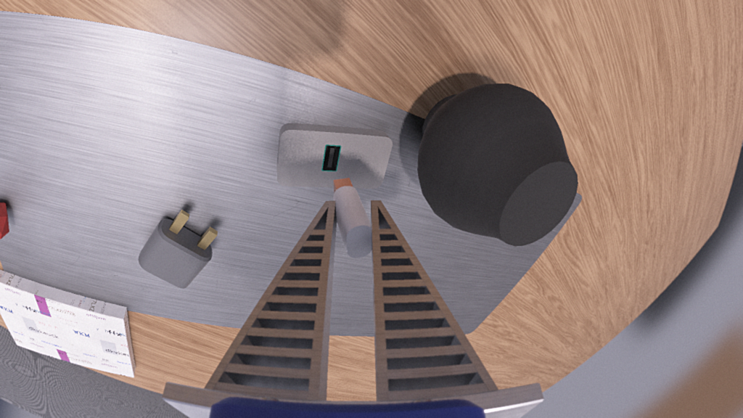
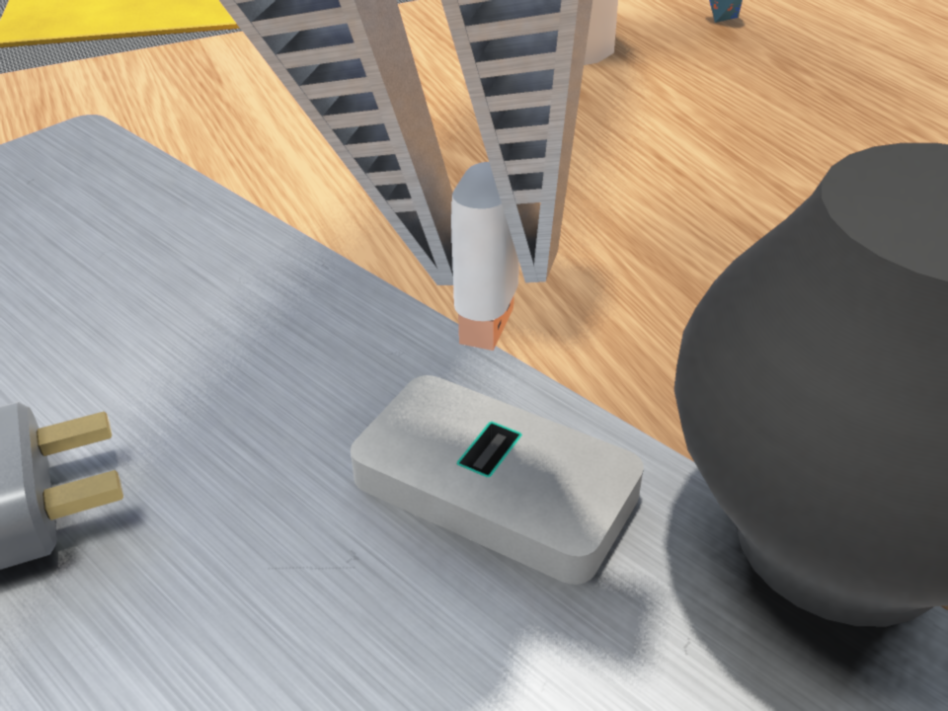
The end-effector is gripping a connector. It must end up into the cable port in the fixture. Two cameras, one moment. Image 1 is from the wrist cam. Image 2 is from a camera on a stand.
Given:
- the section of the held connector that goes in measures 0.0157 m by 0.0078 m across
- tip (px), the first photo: [341, 192]
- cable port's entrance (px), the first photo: [331, 158]
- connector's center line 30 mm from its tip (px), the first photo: [356, 232]
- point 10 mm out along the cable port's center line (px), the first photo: [334, 166]
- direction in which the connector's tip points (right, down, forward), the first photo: [-0.27, -0.60, 0.75]
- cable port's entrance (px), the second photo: [489, 448]
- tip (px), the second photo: [487, 326]
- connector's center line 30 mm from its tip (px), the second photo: [486, 211]
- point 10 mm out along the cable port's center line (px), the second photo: [490, 419]
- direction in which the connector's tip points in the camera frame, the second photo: [0.01, 0.75, 0.66]
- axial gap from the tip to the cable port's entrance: 0.0374 m
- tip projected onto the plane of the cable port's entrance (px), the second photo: [486, 444]
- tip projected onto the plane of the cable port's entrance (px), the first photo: [329, 156]
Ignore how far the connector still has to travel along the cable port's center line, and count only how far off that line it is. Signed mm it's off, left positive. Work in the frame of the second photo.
0.9 mm
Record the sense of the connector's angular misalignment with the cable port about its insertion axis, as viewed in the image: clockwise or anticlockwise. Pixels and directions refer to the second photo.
anticlockwise
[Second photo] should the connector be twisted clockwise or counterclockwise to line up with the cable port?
clockwise
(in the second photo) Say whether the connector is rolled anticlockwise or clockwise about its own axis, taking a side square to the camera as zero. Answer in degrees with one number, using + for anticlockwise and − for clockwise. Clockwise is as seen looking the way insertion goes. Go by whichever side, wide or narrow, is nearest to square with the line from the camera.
-18
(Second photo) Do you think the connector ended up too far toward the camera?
No
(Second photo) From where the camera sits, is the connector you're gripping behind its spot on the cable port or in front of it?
Behind
